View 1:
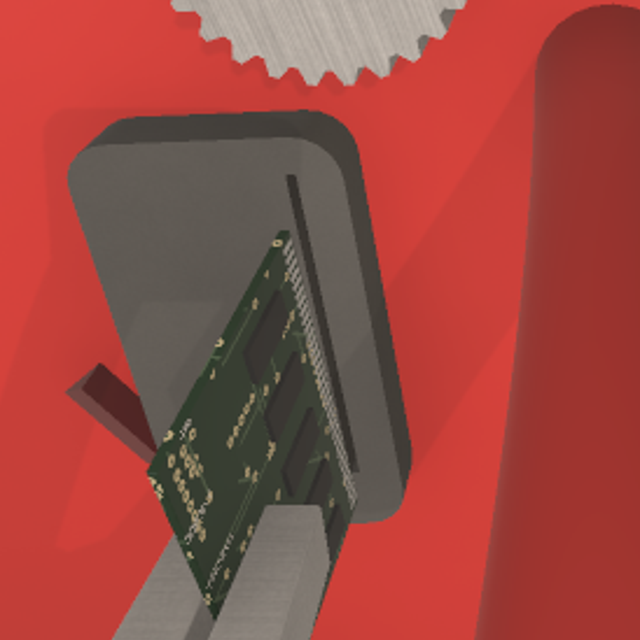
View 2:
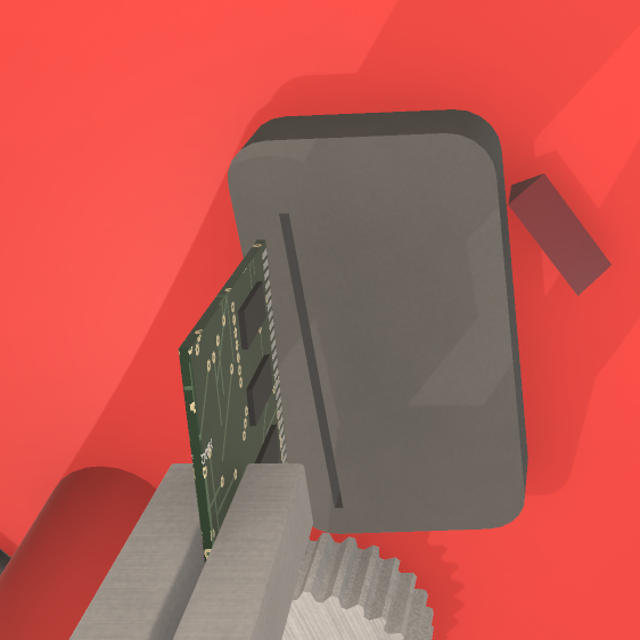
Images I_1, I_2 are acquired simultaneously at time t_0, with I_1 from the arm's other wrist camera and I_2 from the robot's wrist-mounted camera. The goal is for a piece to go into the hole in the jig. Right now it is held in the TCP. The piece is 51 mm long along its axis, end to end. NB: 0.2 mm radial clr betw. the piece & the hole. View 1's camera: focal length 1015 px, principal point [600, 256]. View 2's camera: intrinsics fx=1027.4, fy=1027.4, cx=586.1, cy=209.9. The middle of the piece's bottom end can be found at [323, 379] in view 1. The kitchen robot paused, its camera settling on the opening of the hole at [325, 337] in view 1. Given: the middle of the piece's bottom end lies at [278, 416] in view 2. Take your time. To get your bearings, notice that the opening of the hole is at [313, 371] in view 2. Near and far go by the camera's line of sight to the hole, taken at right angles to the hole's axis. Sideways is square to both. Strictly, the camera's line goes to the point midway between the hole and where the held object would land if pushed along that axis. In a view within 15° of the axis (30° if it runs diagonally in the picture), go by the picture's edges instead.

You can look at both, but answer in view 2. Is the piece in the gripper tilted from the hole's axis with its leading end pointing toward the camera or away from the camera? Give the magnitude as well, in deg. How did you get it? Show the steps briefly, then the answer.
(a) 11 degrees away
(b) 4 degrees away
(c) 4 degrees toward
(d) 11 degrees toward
Leading end at [278, 416]
10 mm back along its center line: [268, 441]
If it were straight, that would be at [264, 448]
The difference has a component of 8.0 px toward the camera
At about 4.28 px/mm, that's 8.0 / 4.28 = 1.9 mm
Its back end leans asin(1.9 / 10) = 11° that way, so its leading end points away from the camera
Answer: a
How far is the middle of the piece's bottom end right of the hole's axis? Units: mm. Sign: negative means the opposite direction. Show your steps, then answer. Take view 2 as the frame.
Leading end at [278, 416], hole at [313, 371]
Gap along the axis ≈ 14.9 mm
Pushed straight in, it lands at [298, 372]
Its miss has a component of 13.0 px left
Scale that way ≈ 4.89 px/mm
Offset = 13.0 / 4.89 = 2.7 mm
Answer: -2.7
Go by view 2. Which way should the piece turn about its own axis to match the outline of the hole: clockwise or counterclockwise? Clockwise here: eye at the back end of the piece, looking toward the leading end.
counterclockwise
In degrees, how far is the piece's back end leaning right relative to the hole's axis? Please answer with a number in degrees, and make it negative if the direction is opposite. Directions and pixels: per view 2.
+1
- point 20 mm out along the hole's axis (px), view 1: [300, 398]
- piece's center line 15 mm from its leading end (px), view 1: [298, 441]
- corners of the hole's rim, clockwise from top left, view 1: [286, 180], [296, 180], [358, 468], [350, 468]
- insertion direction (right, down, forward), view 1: [0.00, -0.50, 0.87]
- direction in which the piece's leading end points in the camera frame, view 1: [0.09, -0.63, 0.77]
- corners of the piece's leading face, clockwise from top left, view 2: [257, 247], [266, 246], [297, 570], [289, 570]
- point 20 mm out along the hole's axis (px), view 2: [287, 430]
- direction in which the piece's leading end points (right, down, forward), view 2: [-0.09, -0.27, 0.96]
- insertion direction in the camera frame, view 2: [0.00, -0.42, 0.91]
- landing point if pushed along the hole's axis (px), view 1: [341, 335]
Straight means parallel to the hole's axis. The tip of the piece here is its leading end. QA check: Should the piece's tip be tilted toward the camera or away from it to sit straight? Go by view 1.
The tip should be tilted 11° away from the camera.
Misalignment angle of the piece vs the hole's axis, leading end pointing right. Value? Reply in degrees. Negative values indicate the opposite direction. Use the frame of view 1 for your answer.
+1
